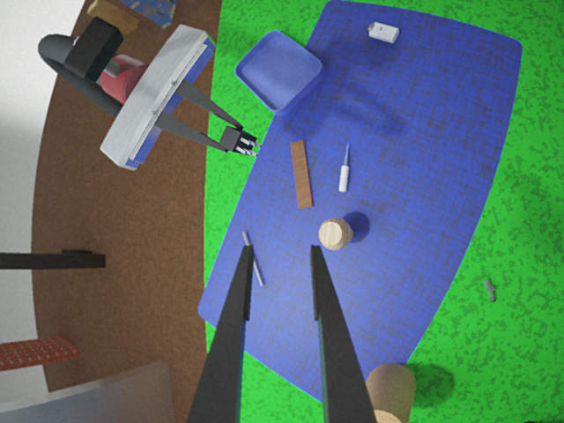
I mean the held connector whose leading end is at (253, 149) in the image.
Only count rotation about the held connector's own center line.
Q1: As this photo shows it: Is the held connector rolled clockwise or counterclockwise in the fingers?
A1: Counterclockwise
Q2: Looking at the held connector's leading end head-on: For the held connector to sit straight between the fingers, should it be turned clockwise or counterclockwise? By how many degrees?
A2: 14° clockwise
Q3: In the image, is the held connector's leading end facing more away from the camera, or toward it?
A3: Toward
